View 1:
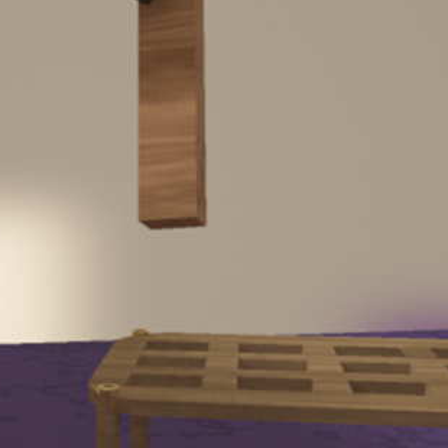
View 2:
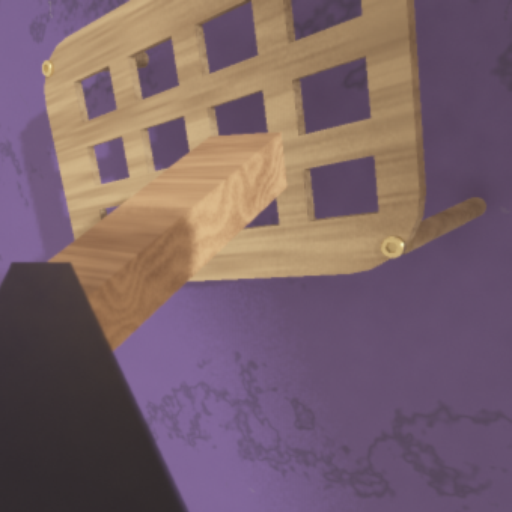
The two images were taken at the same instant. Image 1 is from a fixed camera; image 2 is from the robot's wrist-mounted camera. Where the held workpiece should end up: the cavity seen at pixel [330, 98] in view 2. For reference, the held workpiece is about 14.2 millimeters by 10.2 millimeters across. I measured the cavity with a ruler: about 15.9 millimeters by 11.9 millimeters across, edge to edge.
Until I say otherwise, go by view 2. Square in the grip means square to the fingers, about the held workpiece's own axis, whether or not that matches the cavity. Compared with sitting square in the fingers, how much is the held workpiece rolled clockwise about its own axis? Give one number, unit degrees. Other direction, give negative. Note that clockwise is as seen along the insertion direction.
-12
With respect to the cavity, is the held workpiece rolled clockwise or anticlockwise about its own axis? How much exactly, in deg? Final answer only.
11° clockwise
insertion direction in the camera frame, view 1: [0.01, 1.00, 0.08]
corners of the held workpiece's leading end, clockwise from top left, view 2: x=210, y=135, x=282, y=131, x=287, y=186, x=219, y=186
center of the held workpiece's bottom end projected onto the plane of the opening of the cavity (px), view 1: x=172, y=354
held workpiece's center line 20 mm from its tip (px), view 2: x=189, y=210
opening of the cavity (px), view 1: x=171, y=361
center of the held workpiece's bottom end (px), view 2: x=248, y=160
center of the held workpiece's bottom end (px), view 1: x=172, y=224
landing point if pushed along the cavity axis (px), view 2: x=335, y=138
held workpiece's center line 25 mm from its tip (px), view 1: x=171, y=124
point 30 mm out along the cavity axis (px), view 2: x=245, y=113
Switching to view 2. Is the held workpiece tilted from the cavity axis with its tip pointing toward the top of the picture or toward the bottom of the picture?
up
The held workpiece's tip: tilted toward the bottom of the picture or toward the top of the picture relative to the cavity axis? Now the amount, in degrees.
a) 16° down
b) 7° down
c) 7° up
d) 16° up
d
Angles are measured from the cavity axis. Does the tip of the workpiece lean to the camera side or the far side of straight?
It leans to the far side, by 2°.
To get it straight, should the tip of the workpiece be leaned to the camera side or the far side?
Lean it 2° to the camera side.
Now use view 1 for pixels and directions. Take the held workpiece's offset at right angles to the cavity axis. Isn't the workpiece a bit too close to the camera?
No
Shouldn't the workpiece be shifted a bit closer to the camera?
Yes
